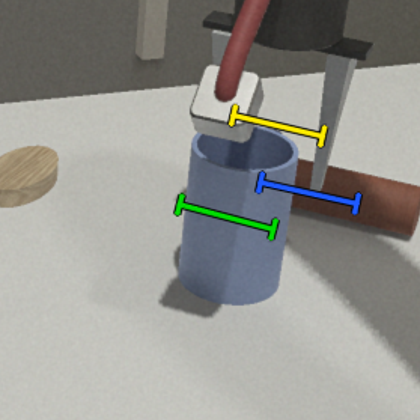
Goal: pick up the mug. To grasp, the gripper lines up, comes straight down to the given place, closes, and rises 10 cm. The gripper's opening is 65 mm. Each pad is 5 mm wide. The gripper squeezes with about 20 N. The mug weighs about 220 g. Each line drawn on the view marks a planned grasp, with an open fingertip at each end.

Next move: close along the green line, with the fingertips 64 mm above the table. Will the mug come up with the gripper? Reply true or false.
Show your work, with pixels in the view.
Open fingertips: [179, 204] and [273, 229]
Way in: clear.
The fingers overlap it by 38 mm from their tips.
They meet a corner or a slope.
That's too steep for friction to hold.
Answer: false
